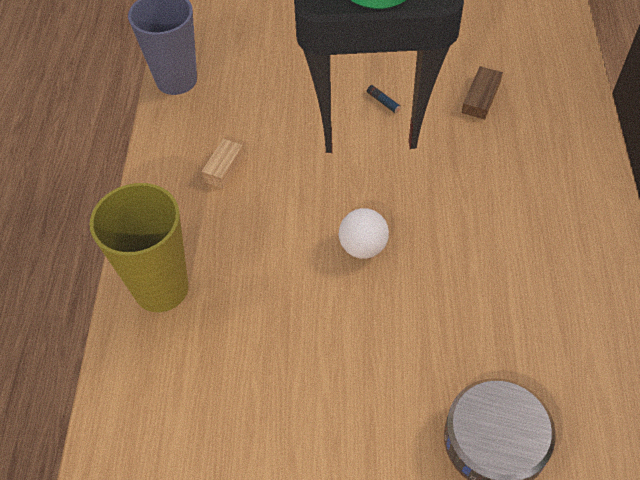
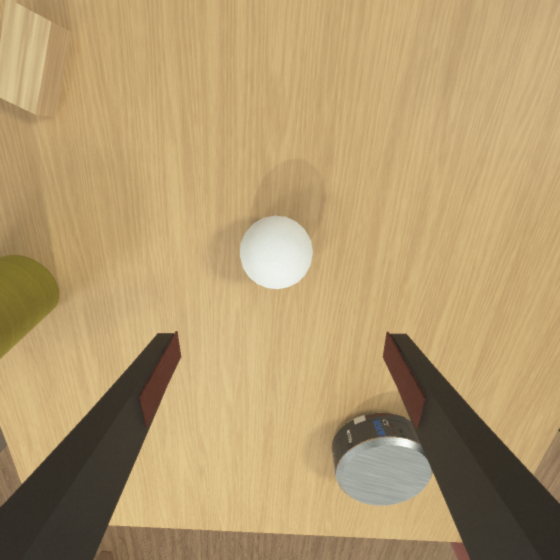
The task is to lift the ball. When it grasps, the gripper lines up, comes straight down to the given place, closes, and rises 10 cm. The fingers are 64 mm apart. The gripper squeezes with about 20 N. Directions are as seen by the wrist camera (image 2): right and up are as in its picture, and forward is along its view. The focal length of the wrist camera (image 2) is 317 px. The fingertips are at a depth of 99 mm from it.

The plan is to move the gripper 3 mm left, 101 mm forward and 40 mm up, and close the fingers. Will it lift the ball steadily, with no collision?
Yes.

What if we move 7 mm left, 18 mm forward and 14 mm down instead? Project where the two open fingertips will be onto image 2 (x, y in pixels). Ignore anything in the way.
(177, 372) and (350, 373)
